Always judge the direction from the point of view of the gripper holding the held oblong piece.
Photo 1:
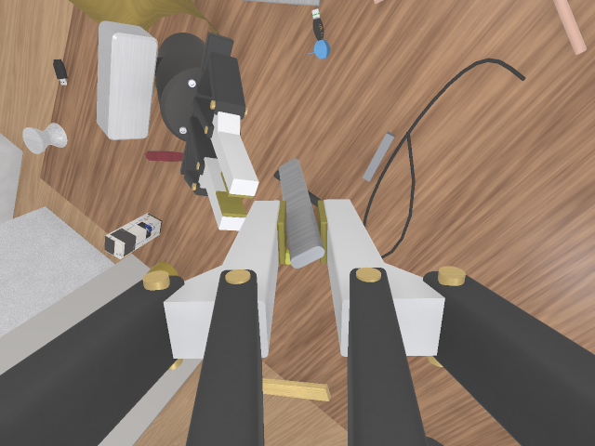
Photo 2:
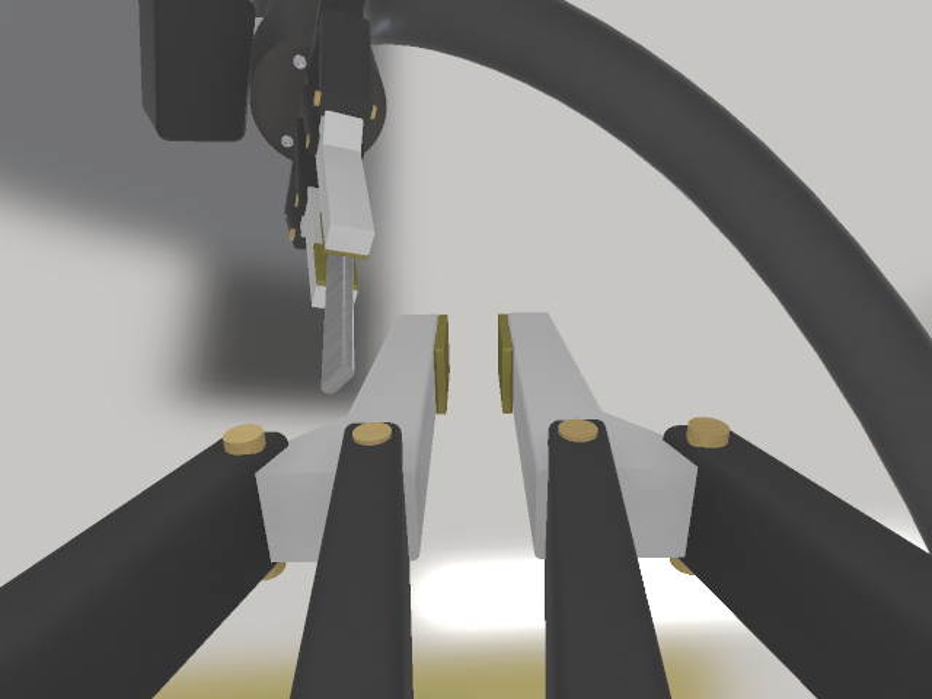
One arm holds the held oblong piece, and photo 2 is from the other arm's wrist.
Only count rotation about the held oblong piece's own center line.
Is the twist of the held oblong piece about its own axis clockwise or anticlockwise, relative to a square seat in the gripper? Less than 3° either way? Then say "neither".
Anticlockwise
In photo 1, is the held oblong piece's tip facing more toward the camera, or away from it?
Away
